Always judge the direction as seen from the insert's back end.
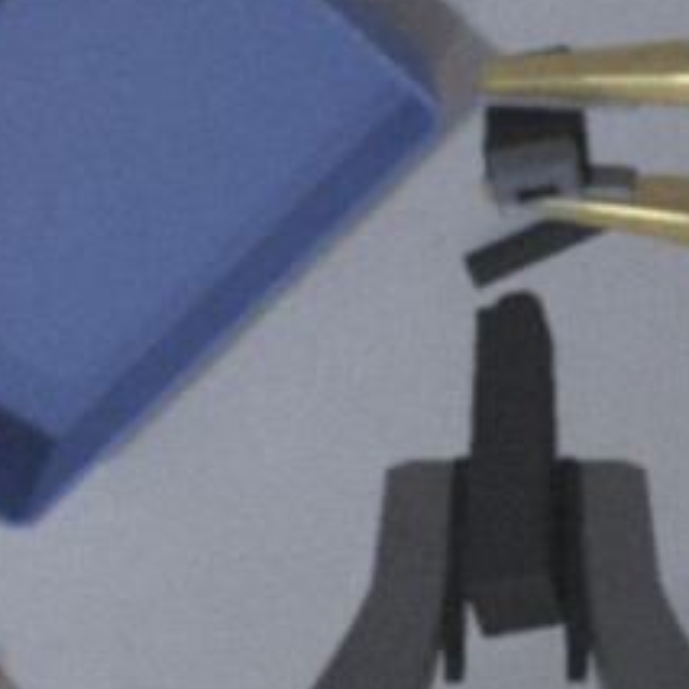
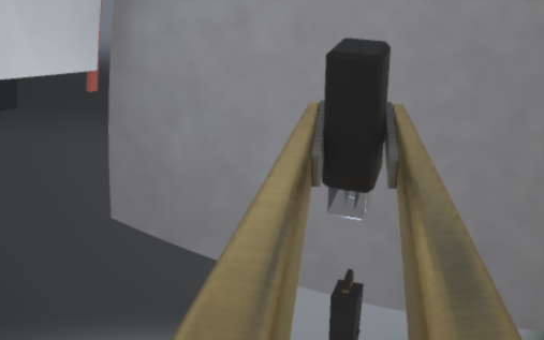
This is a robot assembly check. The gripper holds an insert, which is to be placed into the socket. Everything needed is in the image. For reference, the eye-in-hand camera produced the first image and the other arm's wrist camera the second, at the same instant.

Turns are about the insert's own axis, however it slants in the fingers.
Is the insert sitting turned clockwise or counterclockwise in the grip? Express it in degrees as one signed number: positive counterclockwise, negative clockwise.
14.3
